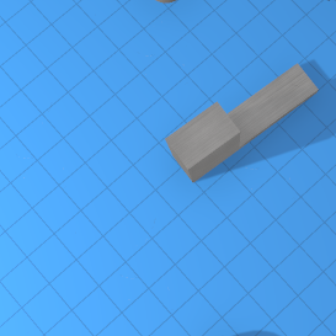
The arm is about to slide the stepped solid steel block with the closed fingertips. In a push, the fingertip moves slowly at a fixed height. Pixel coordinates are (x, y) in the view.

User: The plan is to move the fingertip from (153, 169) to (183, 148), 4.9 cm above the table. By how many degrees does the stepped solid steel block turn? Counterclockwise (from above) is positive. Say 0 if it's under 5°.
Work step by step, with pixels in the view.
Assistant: In the view, it goes mostly right.
The center of mass is at (217, 136). Projected to the push's height, it's at (216, 131).
The push's line passes through the center of mass.
Pushing right, through the center of mass, slides it with almost no turn.
Answer: 0
